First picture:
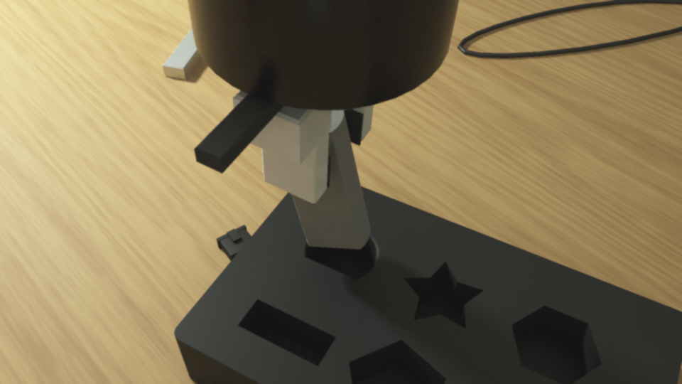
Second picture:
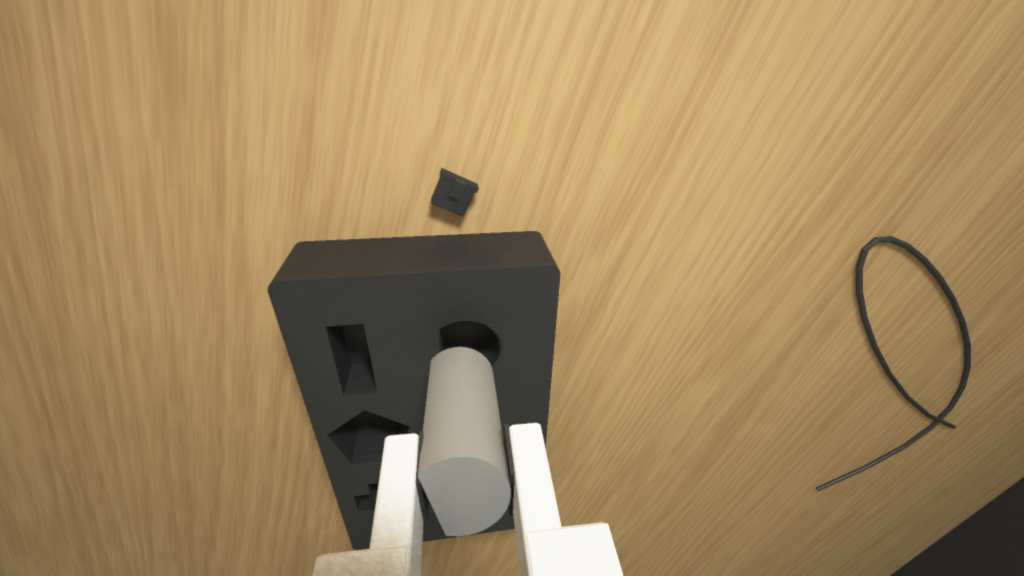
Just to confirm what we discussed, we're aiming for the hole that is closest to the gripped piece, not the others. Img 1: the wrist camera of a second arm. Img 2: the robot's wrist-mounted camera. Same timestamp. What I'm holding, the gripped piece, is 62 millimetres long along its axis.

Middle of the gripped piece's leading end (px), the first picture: (338, 233)
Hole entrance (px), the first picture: (341, 251)
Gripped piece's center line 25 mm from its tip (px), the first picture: (326, 191)
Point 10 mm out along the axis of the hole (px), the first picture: (341, 237)
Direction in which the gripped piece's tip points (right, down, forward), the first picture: [0.19, 0.72, 0.67]
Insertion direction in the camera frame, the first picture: [0.00, 0.69, 0.73]
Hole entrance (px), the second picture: (464, 352)
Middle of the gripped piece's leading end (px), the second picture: (459, 377)
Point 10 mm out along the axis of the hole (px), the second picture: (465, 367)
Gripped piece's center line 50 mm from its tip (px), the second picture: (459, 467)
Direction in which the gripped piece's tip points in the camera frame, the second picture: [-0.12, -0.34, 0.93]
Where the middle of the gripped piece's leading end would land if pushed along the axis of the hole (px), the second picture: (457, 353)
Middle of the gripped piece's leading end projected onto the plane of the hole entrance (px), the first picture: (338, 256)
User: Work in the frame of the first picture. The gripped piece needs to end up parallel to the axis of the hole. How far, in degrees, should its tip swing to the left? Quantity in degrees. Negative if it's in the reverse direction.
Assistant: 11
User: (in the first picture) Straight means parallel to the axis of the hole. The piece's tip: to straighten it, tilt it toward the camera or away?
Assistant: Away, by 4°.
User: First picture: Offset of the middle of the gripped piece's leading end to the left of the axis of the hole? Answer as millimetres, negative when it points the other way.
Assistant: 1.3
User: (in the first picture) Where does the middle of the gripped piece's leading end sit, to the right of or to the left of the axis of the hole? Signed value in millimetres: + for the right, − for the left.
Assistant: -1.3
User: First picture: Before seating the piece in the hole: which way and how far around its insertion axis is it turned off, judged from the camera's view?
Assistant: counterclockwise 15°
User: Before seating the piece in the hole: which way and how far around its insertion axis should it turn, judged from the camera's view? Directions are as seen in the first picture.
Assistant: clockwise 15°
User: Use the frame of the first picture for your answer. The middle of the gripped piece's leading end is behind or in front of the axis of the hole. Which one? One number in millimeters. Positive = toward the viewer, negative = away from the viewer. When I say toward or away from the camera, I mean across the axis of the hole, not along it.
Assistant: 2.7
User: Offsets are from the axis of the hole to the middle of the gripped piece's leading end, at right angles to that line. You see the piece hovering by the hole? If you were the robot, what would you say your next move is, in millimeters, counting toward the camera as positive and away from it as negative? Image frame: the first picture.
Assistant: -2.7 mm
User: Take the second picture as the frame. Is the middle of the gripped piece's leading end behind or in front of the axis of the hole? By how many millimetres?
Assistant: Behind, 0.1 mm
